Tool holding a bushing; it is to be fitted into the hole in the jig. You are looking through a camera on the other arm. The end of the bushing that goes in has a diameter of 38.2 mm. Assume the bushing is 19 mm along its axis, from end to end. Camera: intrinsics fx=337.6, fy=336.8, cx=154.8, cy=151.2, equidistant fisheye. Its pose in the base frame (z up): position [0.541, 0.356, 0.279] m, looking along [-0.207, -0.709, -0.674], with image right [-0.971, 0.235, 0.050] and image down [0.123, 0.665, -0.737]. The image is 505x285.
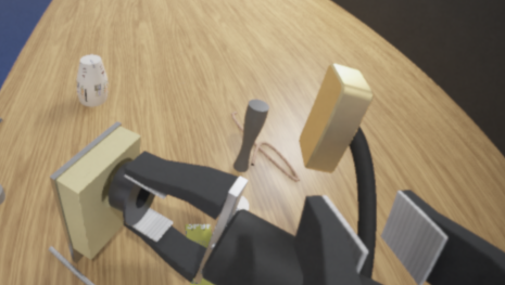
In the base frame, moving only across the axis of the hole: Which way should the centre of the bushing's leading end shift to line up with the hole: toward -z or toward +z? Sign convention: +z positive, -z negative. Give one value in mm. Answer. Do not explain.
0.0
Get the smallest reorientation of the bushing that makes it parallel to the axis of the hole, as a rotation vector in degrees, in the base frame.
[-2, -2, -3]
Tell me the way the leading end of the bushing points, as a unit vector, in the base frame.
[0.73, -0.68, -0.05]
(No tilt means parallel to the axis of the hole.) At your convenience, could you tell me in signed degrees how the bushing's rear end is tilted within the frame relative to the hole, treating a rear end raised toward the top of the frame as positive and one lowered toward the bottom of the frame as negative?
+4°
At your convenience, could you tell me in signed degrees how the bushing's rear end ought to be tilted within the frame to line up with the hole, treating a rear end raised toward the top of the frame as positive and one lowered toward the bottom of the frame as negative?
-4°
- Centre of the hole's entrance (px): (118, 182)
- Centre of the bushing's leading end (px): (122, 184)
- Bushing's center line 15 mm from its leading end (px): (139, 192)
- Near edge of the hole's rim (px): (108, 177)
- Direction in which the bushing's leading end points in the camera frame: [-0.87, -0.33, 0.37]
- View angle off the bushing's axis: 65°
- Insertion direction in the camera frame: [-0.84, -0.40, 0.37]
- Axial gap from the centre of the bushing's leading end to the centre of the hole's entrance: 3.4 mm
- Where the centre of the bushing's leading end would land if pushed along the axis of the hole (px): (118, 182)
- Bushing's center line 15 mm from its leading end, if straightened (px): (138, 193)
